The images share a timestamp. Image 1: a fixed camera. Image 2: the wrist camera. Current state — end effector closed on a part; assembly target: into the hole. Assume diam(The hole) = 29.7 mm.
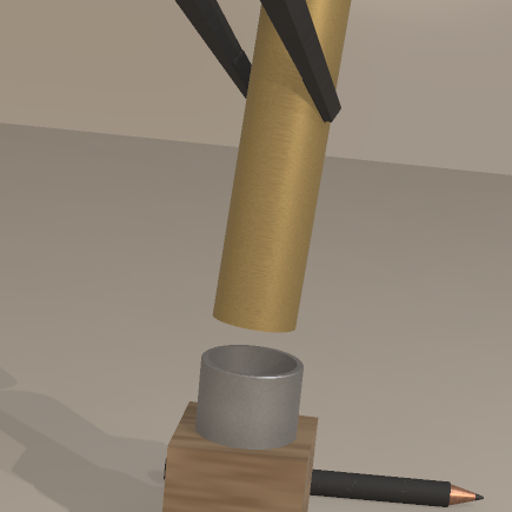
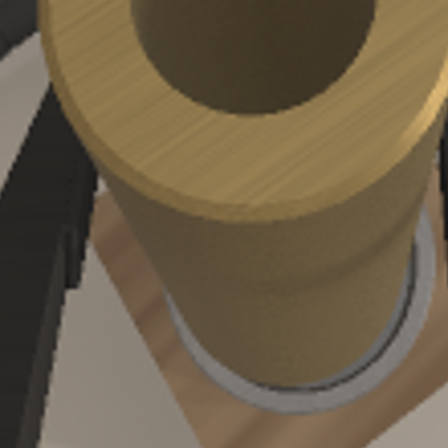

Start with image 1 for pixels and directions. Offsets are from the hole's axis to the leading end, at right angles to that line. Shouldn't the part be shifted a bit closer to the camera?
Yes
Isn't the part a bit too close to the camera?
No
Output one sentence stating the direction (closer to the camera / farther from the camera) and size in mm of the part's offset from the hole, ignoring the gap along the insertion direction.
The part is 0.8 mm farther from the camera.
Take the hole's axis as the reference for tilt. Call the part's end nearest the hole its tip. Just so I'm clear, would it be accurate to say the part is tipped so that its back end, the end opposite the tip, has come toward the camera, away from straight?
No
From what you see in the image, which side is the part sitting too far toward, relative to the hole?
The left
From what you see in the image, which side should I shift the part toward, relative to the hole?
The right
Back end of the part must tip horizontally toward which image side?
Left
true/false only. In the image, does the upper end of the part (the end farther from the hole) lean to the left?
false
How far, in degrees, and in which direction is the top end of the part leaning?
4° to the right
